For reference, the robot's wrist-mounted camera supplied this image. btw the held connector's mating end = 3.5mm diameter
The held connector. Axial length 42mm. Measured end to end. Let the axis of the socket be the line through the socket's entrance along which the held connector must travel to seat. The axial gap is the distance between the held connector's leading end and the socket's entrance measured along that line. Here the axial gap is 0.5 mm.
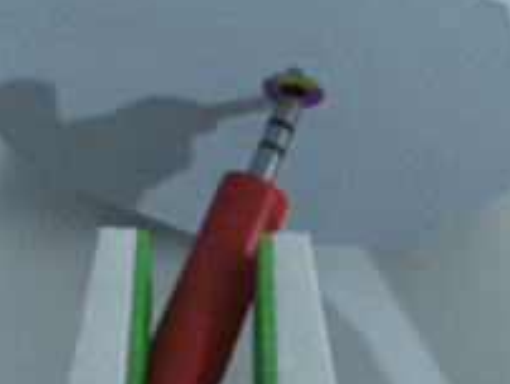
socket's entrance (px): (293, 90)
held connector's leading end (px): (291, 100)
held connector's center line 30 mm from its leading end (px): (204, 316)
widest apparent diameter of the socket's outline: 29 px
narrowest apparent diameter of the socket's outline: 16 px
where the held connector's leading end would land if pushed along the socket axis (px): (291, 96)
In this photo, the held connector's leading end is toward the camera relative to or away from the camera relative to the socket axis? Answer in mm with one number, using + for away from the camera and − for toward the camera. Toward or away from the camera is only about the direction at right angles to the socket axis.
1.5
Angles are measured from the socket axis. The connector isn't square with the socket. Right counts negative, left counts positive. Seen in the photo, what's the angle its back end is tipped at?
11°
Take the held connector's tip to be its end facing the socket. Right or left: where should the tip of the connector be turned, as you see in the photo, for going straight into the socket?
left
